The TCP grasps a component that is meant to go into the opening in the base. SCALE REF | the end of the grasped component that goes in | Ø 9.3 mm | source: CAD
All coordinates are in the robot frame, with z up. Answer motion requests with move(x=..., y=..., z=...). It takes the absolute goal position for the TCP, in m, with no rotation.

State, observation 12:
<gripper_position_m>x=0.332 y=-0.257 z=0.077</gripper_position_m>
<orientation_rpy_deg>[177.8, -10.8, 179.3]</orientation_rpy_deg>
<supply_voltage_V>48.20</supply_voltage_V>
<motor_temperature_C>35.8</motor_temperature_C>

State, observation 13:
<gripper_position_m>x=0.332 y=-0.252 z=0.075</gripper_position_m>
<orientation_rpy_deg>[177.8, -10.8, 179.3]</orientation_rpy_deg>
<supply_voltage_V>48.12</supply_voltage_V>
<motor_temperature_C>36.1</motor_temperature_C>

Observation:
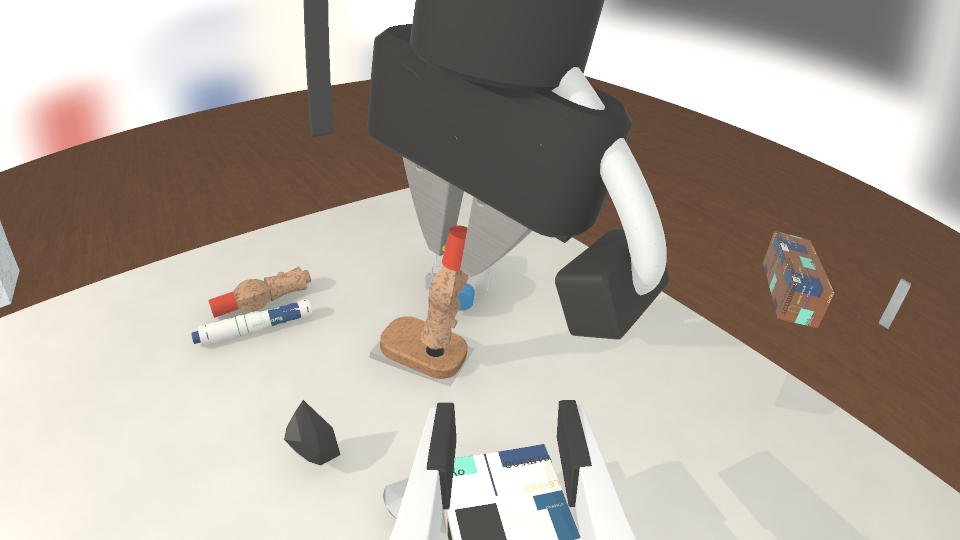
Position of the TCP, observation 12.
x=0.332 y=-0.257 z=0.077
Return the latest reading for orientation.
[177.8, -10.8, 179.3]
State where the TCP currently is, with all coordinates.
x=0.332 y=-0.252 z=0.075
